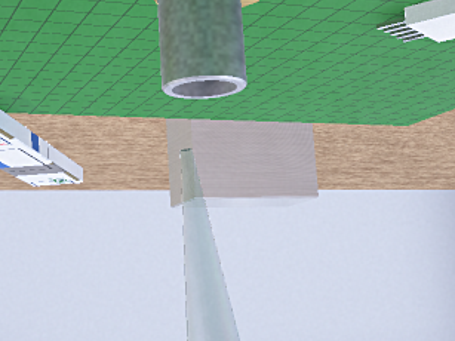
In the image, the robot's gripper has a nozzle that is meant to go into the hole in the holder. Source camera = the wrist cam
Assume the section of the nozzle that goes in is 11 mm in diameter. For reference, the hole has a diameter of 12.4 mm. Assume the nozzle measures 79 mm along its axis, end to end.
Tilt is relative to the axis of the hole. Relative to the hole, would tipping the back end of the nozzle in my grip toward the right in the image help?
No
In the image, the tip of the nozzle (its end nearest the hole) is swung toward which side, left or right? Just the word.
left
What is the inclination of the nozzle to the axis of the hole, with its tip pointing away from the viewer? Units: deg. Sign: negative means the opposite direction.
-1
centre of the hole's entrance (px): [204, 88]
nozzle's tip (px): [186, 149]
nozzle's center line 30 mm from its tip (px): [209, 313]
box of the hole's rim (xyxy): [171, 80, 237, 96]
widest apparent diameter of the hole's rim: 65 px
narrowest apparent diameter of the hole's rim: 16 px
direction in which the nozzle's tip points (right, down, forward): [-0.15, -0.97, 0.19]
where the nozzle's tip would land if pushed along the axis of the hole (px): [182, 89]
